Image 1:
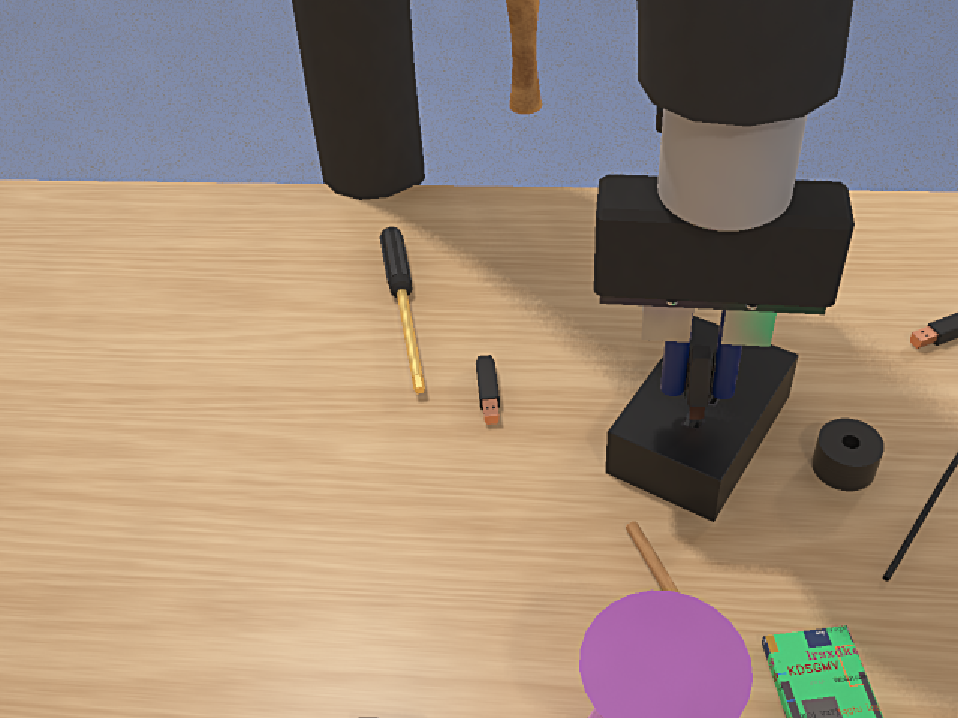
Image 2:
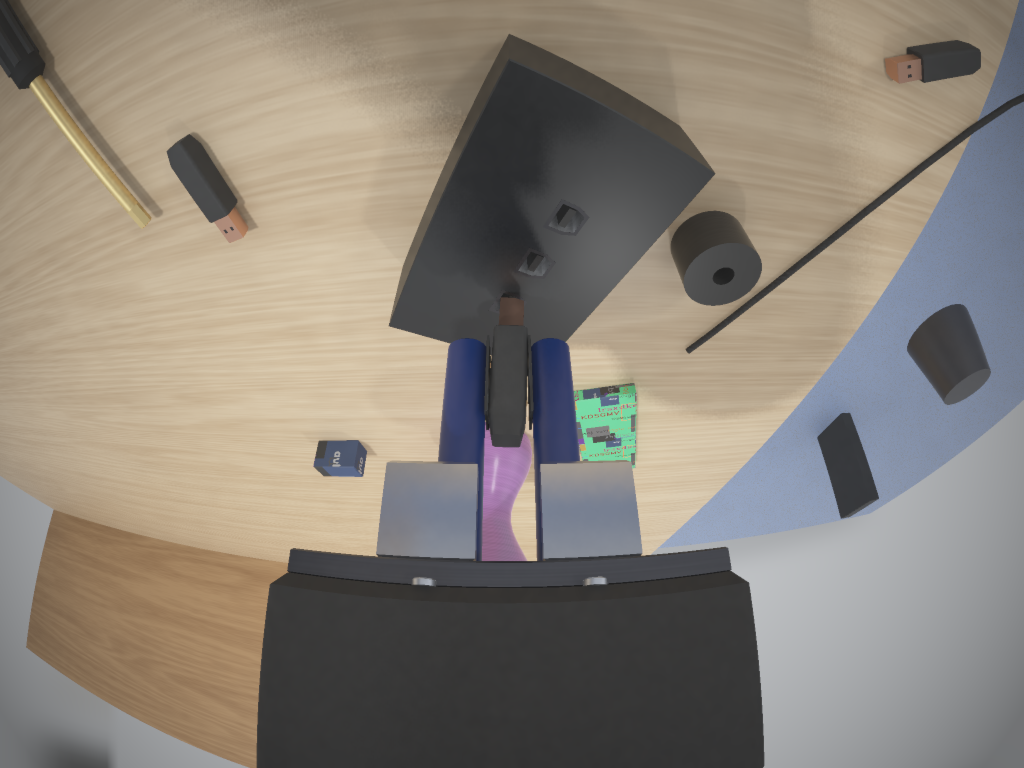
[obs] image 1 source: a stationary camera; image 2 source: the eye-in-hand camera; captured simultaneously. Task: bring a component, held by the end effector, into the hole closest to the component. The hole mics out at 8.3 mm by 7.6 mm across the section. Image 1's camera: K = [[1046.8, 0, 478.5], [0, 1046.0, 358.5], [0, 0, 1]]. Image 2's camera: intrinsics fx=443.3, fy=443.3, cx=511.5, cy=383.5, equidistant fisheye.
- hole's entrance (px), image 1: (693,421)
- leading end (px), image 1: (696,413)
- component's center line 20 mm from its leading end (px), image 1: (698,387)
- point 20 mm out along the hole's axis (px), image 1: (697,394)
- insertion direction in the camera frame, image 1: [0.06, 0.70, 0.71]
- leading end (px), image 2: (512,305)
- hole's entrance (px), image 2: (508,304)
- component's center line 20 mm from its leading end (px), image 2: (509,357)
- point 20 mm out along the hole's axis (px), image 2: (508,352)
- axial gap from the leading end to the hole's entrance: 3.1 mm
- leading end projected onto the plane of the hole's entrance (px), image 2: (512,298)
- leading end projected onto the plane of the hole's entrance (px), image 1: (695,417)
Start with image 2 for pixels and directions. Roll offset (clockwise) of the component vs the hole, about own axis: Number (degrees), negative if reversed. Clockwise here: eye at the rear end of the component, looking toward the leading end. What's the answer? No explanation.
-26
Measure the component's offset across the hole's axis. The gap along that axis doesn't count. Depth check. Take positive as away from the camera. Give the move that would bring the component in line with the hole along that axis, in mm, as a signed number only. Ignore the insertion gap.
+2.6
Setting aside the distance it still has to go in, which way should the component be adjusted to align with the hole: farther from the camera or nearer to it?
Farther
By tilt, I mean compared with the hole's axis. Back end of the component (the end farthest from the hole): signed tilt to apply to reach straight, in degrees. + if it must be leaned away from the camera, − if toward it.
-3°
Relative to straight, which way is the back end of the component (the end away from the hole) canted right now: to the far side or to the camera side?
Far side
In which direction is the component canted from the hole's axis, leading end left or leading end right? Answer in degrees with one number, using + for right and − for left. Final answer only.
2
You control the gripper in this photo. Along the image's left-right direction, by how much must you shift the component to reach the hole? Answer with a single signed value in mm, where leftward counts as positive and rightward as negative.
+1.1 mm
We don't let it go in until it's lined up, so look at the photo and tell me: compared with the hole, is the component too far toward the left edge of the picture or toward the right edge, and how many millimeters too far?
Toward the right edge, 1.1 mm
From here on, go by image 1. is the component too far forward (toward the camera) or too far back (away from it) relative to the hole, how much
too far back, 2.7 mm
